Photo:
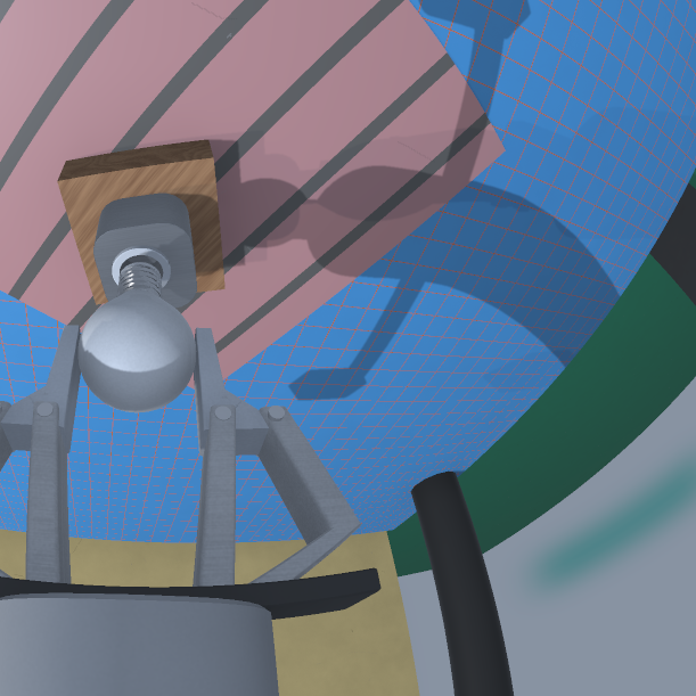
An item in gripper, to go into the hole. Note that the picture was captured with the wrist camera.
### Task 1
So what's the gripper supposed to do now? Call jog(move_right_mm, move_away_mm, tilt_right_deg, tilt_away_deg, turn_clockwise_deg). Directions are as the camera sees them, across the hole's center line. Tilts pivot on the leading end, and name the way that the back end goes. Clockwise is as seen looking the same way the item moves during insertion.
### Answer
jog(0.3, 2.7, 0, 0, 0)
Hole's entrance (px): (141, 272)
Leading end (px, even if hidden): (140, 278)
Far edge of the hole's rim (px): (140, 289)
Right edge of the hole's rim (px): (163, 273)
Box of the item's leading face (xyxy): [120, 262, 160, 293]
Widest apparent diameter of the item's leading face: 39 px
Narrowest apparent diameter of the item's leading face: 31 px
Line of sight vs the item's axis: 39°

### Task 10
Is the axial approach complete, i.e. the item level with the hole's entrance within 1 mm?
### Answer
No
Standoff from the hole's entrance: 0.0069 m
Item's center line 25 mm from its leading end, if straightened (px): (138, 322)
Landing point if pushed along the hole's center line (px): (140, 267)
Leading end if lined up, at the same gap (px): (140, 283)
